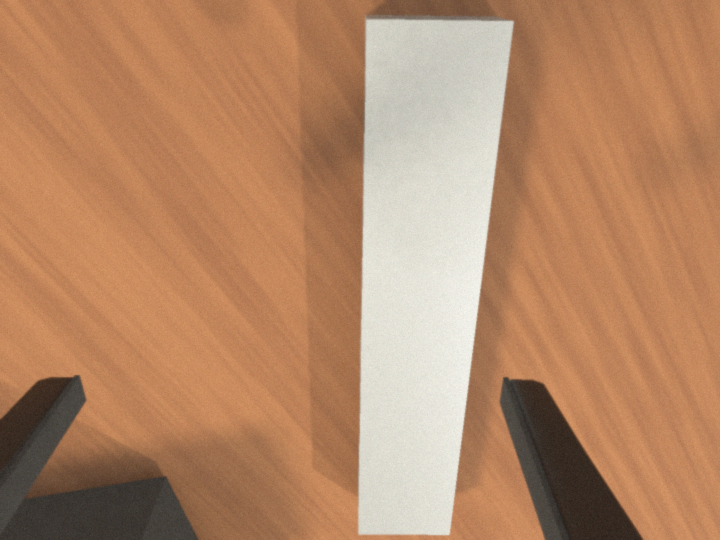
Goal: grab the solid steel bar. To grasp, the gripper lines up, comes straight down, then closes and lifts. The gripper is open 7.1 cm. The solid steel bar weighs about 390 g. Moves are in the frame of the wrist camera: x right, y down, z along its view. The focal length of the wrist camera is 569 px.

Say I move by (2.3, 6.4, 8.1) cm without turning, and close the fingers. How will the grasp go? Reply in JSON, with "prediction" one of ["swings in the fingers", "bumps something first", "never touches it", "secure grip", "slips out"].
{"prediction": "never touches it"}

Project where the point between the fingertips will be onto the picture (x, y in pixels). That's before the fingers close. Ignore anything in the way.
(398, 538)

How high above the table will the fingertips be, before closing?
0.7 cm

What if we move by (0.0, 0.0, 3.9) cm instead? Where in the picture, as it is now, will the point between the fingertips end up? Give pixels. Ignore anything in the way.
(312, 354)

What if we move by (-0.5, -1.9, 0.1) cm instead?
(263, 276)

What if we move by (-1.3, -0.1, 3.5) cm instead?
(254, 351)

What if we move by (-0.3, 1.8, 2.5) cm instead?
(293, 446)

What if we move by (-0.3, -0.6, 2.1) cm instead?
(292, 340)

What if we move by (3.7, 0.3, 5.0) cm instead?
(457, 358)
